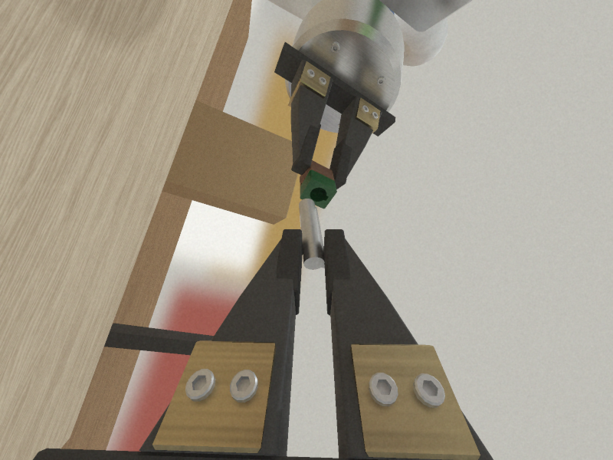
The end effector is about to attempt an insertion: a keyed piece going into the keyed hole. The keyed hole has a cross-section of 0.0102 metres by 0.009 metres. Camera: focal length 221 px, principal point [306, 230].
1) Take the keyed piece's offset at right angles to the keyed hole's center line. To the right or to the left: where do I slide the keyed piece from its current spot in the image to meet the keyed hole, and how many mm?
To the right, 6.3 mm

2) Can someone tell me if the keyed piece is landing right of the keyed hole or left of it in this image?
It's landing left of it.

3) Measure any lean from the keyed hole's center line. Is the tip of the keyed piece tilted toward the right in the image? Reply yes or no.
no

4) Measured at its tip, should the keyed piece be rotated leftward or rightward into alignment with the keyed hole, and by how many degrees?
Rightward, 3°
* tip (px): [306, 204]
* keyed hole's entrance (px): [318, 194]
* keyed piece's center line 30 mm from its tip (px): [312, 252]
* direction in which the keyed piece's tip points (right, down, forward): [-0.08, -0.71, 0.70]
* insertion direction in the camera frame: [-0.03, -0.67, 0.74]
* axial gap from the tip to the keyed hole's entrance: 11.7 mm
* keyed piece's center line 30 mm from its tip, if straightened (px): [308, 250]
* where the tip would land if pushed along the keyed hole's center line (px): [306, 191]
